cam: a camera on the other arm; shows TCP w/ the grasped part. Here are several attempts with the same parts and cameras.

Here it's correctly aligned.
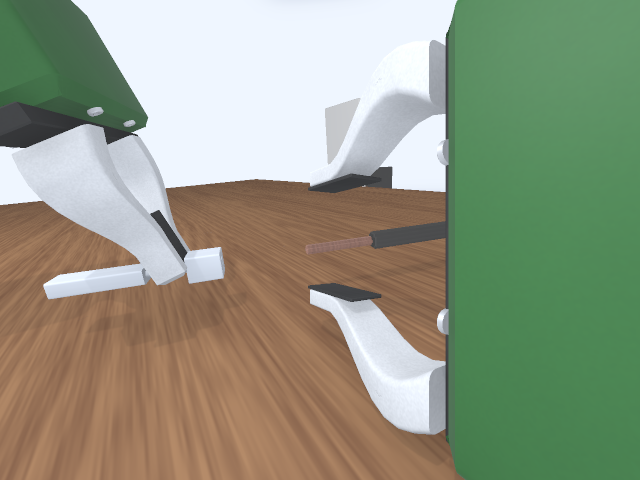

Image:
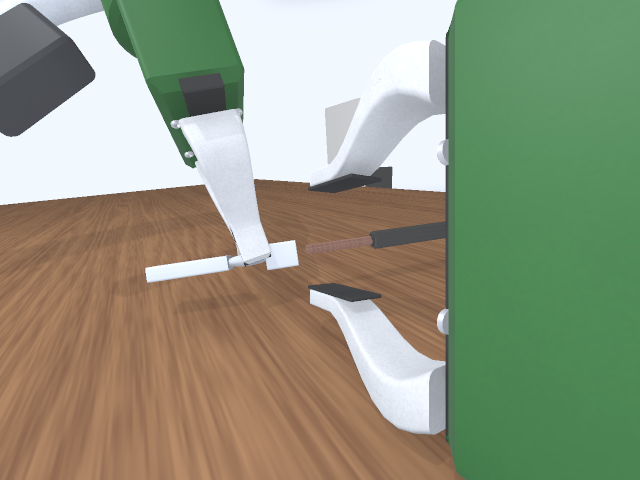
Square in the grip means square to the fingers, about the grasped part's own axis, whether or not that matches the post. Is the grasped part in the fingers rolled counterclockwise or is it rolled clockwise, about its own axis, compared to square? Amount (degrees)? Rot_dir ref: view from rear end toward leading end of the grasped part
clockwise, 6°

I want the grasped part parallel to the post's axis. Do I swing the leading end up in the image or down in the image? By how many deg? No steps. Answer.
0°

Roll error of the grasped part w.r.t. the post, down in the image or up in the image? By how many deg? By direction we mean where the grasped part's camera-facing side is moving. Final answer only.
up, 16°

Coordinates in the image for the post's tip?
(305, 249)

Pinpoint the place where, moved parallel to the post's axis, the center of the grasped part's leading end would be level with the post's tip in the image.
(306, 250)

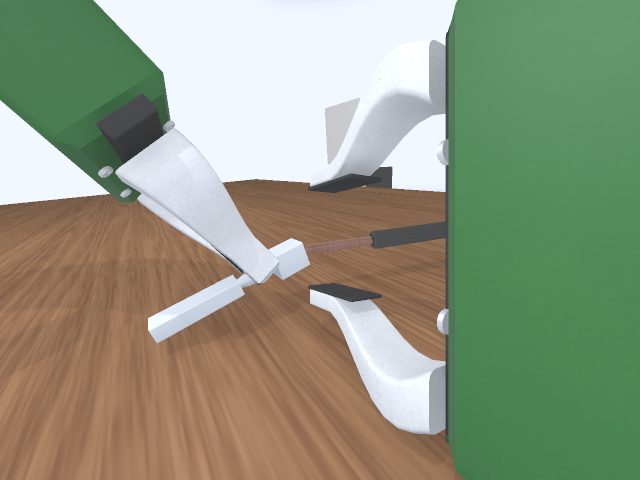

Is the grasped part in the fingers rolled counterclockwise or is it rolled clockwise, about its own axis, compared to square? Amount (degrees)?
clockwise, 16°

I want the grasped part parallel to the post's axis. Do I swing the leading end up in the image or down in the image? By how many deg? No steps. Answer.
down, 19°

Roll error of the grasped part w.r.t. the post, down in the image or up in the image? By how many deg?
up, 1°

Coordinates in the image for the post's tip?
(305, 249)

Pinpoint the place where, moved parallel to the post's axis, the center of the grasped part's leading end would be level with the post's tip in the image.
(308, 249)
